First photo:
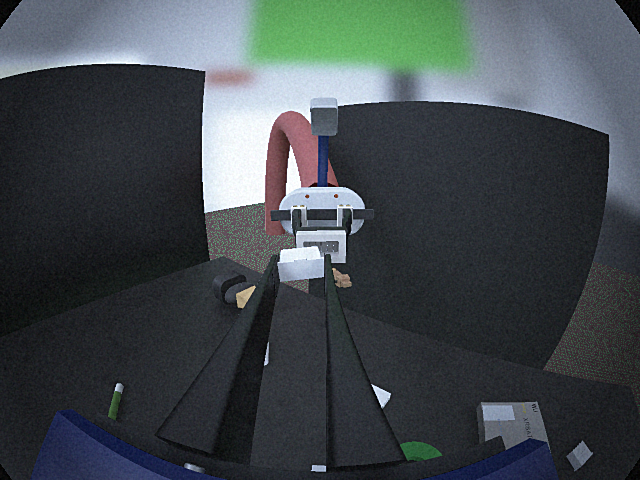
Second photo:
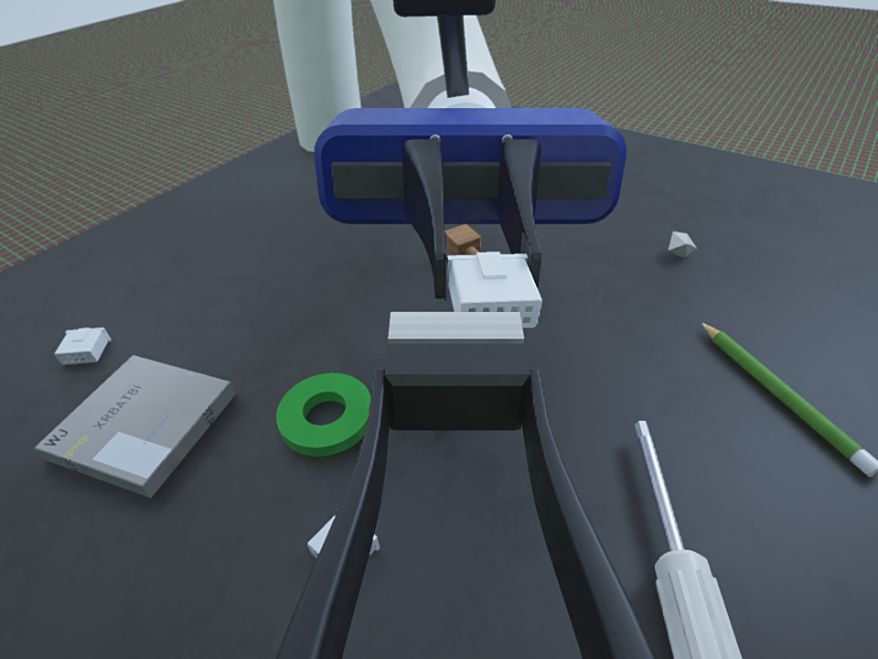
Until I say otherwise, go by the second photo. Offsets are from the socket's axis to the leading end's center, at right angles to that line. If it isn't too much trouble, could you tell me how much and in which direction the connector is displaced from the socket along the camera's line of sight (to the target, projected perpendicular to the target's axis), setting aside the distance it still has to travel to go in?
1.9 mm away from the camera

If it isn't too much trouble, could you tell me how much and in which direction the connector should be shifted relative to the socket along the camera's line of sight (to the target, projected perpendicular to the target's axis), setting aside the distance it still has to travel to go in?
1.9 mm toward the camera

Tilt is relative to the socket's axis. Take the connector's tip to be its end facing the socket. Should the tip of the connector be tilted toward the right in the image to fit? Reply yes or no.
no

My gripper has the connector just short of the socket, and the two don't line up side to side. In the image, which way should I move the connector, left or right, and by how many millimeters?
Left, 13.4 mm

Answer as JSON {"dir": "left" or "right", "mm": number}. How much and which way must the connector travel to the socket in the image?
{"dir": "left", "mm": 13.4}

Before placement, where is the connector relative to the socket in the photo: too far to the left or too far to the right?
It's too far to the right.
